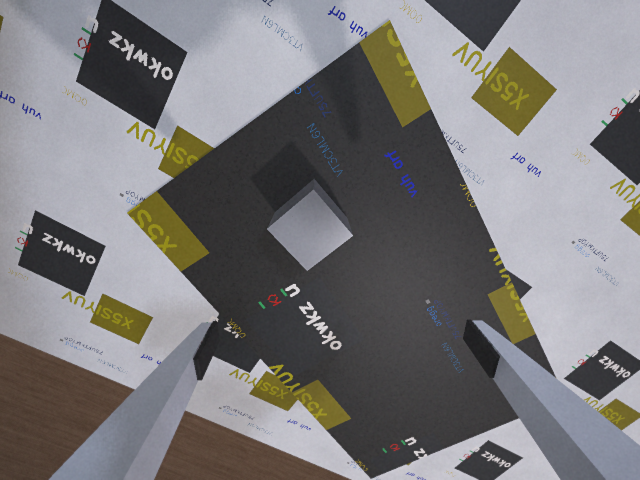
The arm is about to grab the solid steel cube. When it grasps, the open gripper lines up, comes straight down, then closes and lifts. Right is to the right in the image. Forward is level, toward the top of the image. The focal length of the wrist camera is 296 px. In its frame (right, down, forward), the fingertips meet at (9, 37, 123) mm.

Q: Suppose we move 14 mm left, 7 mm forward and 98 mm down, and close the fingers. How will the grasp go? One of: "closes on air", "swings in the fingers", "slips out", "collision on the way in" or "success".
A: slips out

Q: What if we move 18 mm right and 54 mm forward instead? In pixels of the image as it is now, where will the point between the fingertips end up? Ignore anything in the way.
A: (396, 202)

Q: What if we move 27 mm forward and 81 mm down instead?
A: (333, 213)

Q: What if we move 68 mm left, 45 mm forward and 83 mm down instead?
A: (224, 184)

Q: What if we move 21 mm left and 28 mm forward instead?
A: (289, 270)
